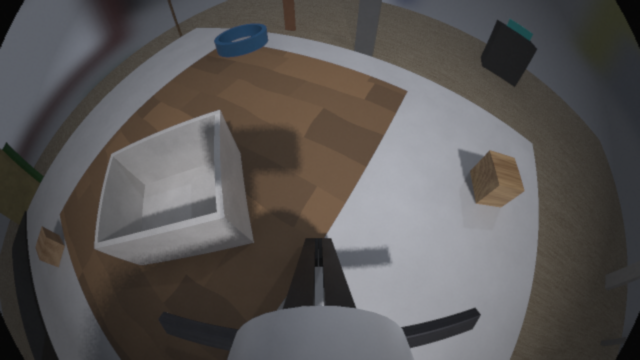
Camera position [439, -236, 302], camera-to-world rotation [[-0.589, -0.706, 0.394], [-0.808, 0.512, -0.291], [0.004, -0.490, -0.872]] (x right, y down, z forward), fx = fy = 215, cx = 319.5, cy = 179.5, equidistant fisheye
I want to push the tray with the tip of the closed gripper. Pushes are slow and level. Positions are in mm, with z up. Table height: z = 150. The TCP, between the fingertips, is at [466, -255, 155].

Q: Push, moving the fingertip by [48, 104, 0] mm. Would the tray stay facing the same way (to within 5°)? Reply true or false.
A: true

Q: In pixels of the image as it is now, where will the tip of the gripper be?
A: [174, 259]

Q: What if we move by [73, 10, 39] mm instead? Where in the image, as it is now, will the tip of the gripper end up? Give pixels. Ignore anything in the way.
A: [241, 145]
